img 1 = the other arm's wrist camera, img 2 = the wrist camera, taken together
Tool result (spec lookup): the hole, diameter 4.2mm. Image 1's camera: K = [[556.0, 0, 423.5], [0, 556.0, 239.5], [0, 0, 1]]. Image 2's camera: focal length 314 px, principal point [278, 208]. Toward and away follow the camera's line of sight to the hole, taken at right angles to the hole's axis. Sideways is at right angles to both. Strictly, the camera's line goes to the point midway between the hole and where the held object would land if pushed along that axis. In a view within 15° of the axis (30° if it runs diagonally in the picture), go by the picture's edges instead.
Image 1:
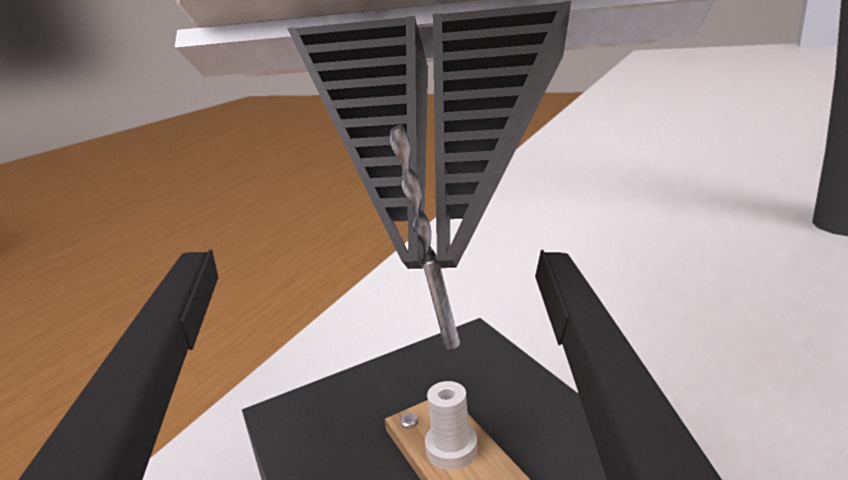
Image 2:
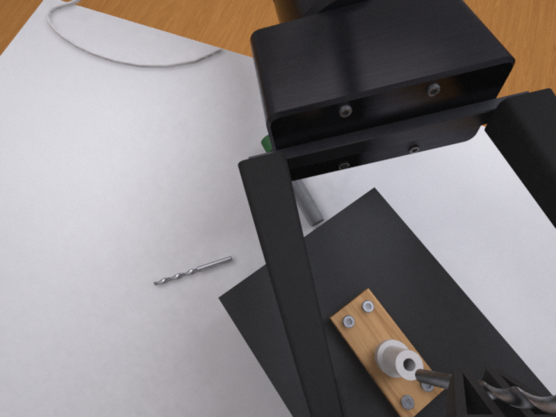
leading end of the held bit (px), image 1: [452, 345]
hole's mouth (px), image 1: [446, 393]
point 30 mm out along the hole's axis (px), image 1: [436, 290]
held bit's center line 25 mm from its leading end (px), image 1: [429, 257]
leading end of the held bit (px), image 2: [420, 375]
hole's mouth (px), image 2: [409, 365]
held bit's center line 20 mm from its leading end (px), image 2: [463, 385]
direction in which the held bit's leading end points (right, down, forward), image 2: [-0.12, 0.37, 0.92]
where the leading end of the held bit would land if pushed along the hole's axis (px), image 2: [402, 367]
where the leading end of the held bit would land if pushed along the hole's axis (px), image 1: [456, 392]
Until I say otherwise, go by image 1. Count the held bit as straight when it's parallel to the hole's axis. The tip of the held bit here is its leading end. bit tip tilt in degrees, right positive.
8
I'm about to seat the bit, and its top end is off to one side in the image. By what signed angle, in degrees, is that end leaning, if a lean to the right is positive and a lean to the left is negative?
-8°
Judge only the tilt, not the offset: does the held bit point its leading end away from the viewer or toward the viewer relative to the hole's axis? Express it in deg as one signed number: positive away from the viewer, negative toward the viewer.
4
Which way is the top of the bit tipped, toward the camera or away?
toward
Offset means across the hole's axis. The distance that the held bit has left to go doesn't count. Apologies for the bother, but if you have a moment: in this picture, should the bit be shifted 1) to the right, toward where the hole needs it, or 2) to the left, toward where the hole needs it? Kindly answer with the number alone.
2
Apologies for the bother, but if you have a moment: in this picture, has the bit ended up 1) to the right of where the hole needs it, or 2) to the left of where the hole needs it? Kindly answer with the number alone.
1
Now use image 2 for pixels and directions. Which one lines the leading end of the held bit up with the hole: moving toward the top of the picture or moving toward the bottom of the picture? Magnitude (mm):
2 mm up
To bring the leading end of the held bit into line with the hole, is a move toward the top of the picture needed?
yes
